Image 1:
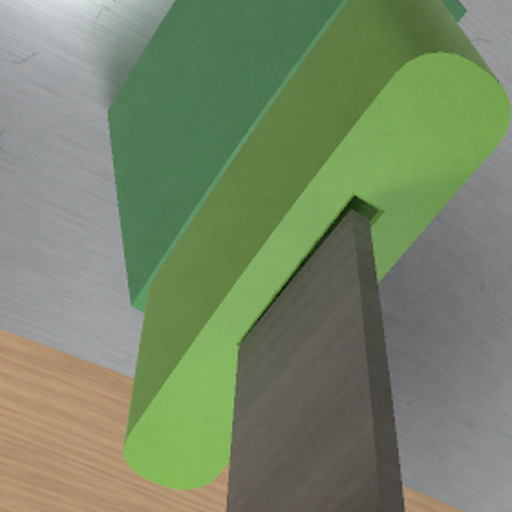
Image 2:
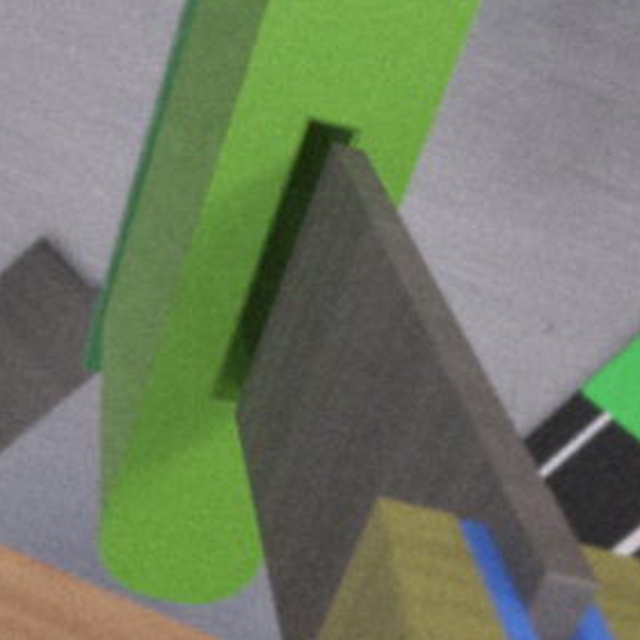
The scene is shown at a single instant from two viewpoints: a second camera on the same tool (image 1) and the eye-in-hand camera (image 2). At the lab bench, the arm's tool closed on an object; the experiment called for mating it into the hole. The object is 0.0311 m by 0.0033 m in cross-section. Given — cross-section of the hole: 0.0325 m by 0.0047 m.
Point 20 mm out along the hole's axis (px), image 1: (313, 352)
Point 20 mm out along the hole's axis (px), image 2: (301, 363)
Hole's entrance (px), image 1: (307, 279)
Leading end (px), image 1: (300, 284)
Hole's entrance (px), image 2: (280, 273)
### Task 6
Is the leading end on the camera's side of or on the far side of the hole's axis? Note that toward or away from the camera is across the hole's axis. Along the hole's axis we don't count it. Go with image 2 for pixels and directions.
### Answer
Far side
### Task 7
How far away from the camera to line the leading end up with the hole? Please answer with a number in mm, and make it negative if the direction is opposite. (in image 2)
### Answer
-1
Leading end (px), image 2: (296, 287)
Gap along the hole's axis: 3 mm
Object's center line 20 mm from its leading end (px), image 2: (326, 375)
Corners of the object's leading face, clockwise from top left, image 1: (351, 208), (369, 219), (255, 354), (238, 345)
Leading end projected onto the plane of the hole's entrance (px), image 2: (293, 276)
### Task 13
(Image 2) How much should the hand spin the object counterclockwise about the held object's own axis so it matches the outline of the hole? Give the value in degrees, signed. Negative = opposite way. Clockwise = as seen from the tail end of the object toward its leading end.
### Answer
+0.8
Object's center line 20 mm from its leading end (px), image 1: (301, 361)
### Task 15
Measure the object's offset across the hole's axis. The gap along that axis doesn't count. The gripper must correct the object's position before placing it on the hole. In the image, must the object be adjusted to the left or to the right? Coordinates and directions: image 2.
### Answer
To the left
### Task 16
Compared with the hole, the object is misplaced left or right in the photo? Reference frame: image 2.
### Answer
Right
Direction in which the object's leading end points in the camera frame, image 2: [0.01, -0.47, 0.88]
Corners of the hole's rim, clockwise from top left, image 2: (309, 122), (355, 133), (254, 410), (213, 400)
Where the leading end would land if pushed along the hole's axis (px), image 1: (299, 276)
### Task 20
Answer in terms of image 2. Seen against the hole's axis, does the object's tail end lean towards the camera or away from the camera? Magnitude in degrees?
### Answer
1.0 deg towards
